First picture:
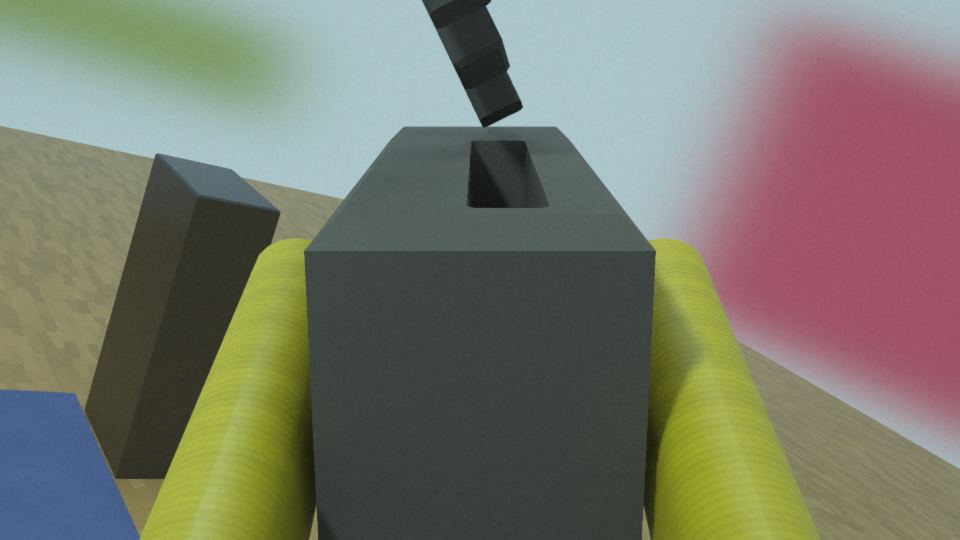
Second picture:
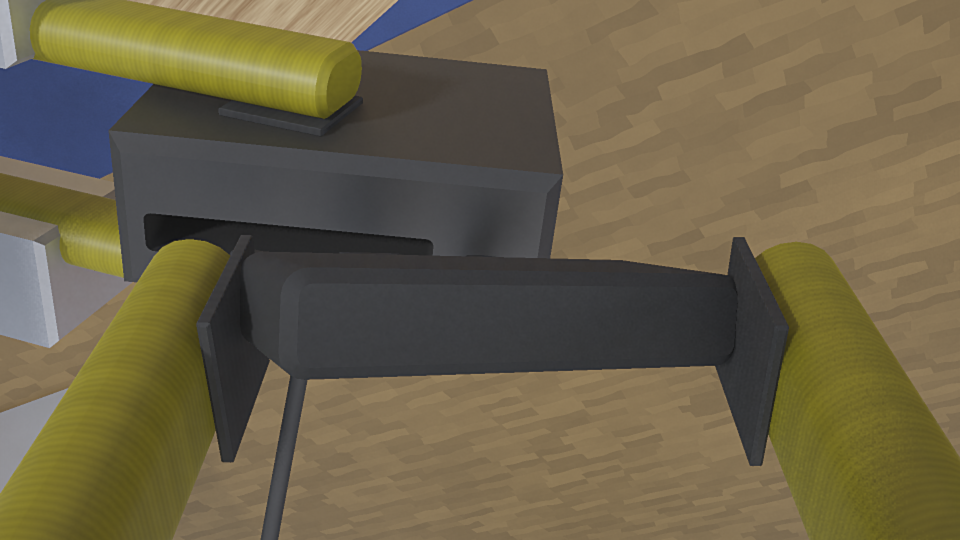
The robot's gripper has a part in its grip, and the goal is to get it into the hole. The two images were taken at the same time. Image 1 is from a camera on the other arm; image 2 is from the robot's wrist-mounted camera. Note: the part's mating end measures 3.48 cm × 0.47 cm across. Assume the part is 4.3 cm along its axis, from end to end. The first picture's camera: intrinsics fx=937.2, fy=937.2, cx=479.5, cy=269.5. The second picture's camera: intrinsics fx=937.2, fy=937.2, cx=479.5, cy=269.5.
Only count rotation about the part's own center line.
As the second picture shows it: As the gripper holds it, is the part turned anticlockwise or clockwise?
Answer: clockwise
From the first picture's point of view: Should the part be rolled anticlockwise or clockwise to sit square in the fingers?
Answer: clockwise
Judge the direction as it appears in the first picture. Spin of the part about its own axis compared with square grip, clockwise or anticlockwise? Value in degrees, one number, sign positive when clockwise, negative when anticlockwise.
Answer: -3.0
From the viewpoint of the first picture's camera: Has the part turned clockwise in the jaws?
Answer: no
